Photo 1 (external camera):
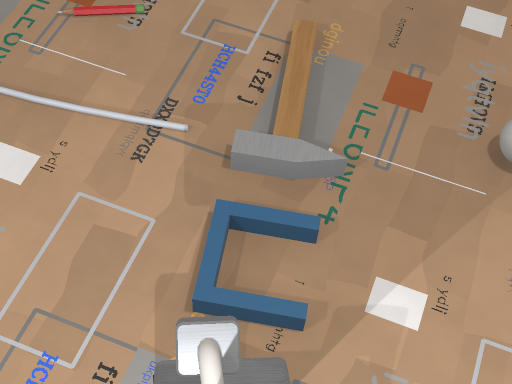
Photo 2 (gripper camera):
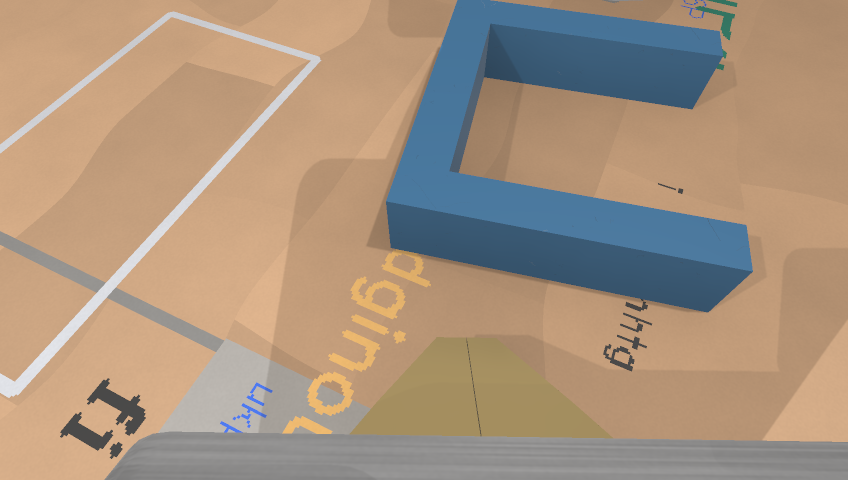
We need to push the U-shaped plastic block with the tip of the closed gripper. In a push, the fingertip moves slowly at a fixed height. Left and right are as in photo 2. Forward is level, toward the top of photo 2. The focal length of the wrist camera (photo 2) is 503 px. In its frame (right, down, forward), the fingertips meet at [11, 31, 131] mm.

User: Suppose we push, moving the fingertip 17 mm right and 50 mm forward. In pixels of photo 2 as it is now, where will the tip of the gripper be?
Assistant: [512, 205]

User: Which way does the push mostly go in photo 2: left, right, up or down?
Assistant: up

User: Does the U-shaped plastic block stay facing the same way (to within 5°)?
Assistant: Yes

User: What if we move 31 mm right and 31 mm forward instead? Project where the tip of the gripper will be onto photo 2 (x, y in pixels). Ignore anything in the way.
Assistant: [564, 257]

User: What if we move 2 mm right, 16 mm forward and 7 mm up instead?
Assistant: [472, 290]
